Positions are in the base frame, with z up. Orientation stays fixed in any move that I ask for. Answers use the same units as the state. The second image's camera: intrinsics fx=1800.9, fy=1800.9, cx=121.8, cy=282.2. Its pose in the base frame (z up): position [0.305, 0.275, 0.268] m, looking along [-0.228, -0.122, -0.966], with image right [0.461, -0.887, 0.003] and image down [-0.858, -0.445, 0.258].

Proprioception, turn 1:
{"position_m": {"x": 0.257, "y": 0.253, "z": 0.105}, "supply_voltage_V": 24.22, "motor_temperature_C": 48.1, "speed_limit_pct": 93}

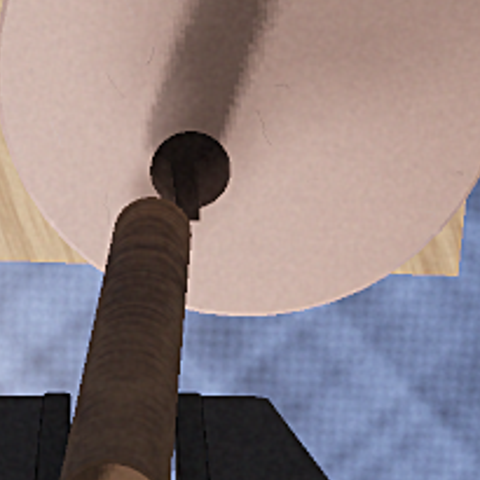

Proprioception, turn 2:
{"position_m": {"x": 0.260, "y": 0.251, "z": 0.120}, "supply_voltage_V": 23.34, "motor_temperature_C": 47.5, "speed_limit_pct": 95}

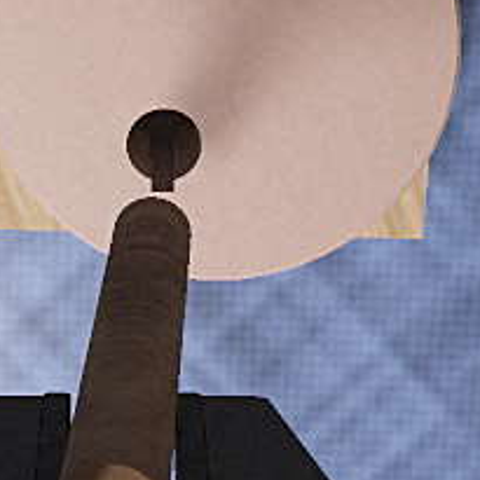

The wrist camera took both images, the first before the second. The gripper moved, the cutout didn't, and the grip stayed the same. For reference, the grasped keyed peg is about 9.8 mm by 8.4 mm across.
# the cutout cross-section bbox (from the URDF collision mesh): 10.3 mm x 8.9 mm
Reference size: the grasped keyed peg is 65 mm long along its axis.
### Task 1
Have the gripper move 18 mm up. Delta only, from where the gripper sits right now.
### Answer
{"x": 0.000, "y": 0.000, "z": 0.018}
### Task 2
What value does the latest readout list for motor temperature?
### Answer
47.5 C
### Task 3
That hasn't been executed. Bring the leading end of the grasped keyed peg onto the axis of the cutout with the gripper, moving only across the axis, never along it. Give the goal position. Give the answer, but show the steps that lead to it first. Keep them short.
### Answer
Now at {"x": 0.260, "y": 0.251, "z": 0.120}
Move by {"x": 0.004, "y": 0.000, "z": 0.000}
x: 0.260 + 0.004 = 0.264
y: 0.251 + 0.000 = 0.251
z: 0.120 + 0.000 = 0.120
=> {"x": 0.264, "y": 0.251, "z": 0.120}
